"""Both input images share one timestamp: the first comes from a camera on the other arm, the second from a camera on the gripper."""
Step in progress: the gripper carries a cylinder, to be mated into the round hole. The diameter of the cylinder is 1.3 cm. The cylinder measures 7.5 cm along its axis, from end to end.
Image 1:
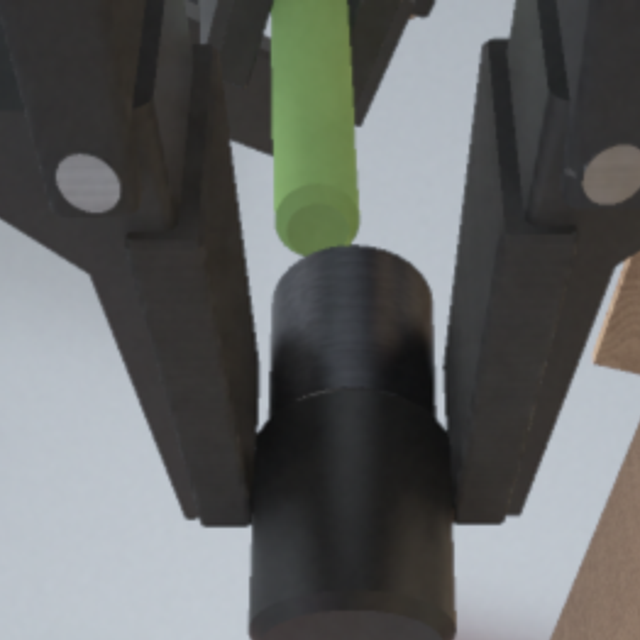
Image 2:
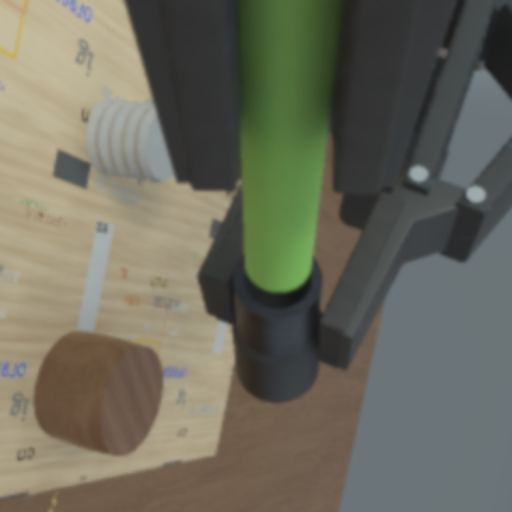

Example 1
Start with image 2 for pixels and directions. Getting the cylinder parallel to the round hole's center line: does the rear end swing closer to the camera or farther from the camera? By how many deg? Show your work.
If it were straight, the cylinder would be seen about 33° from end-on
It's seen about 29° from end-on
Its rear end leans 33 - 29 = 4° closer to the camera, so its tip points farther from the camera
Answer: 4° farther

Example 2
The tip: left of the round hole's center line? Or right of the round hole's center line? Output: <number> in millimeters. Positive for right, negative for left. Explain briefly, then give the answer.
Tip at [277, 266], round hole at [277, 278]
Gap along the axis ≈ 24.9 mm
Pushed straight in, it lands at [277, 327]
Its miss has a component of 0.0 px left
Scale that way ≈ 4.36 px/mm
Offset = 0.0 / 4.36 = 0.0 mm
Answer: 0.0

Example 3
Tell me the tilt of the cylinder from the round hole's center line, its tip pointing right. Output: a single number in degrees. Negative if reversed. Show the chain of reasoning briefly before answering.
Tip at [277, 266]
50 mm back along its center line: [285, 88]
If it were straight, that would be at [279, 71]
The difference has a component of 6.7 px right
At about 7.17 px/mm, that's 6.7 / 7.17 = 0.9 mm
Its rear end leans asin(0.9 / 50) = 1° that way, so its tip points left
Answer: -1

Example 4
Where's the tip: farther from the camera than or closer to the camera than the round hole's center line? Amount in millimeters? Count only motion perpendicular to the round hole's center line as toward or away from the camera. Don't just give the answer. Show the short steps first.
Image 2: tip at [277, 266], round hole at [277, 278]
Image 1: tip at [317, 231], round hole at [352, 309]
Let g be the gap along the axis, d the offset away from image 2's camera, and s the offset to the right in image 2
s ≈ 0.0 mm
In image 2 it looks 2.4 mm out along the axis: 0.53 g + 0.85 d = 2.4
In image 1 it looks 10.7 mm out along the axis: 0.74 g + 0.61 d + 0.27 s = 10.7
Solving: g = 25.0 mm, d = -12.7 mm
Answer: 12.7 mm closer
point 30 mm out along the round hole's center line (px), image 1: [352, 132]
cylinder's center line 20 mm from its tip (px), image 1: [314, 135]
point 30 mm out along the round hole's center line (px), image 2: [278, 198]
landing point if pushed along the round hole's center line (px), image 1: [315, 370]
